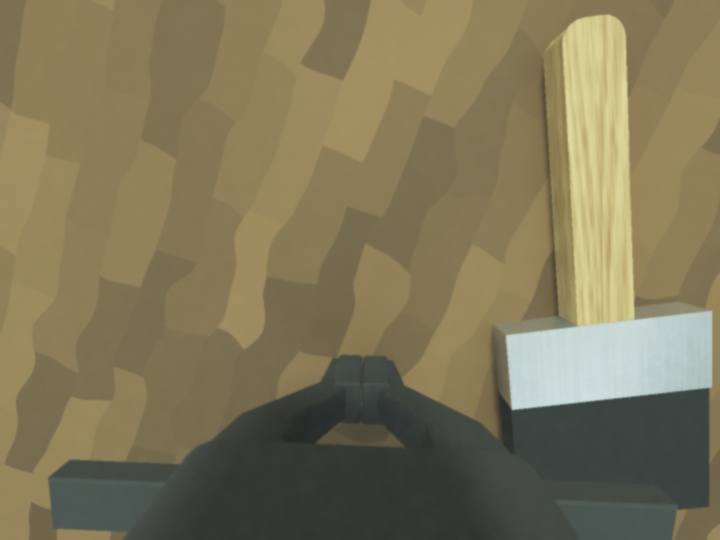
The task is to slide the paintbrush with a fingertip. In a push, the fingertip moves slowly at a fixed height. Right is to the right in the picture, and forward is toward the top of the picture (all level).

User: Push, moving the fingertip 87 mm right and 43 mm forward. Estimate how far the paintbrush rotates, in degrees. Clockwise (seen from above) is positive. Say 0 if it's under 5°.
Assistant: 37

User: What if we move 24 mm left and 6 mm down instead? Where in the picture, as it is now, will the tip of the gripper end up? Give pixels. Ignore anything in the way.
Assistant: (297, 364)
